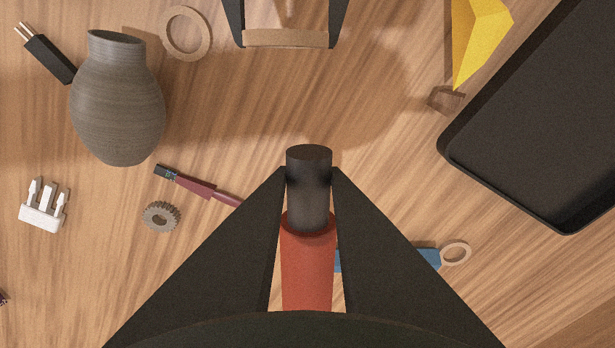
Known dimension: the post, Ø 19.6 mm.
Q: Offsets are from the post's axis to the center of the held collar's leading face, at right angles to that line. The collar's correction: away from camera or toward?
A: Away from the camera.

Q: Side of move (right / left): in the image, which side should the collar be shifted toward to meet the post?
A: Right

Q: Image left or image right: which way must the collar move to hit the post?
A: Image right

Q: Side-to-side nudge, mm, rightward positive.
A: 8.6 mm

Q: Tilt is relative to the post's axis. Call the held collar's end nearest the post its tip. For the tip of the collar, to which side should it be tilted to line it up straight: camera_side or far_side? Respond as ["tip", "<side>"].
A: ["tip", "far_side"]

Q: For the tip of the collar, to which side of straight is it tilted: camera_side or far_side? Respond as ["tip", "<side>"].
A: ["tip", "camera_side"]
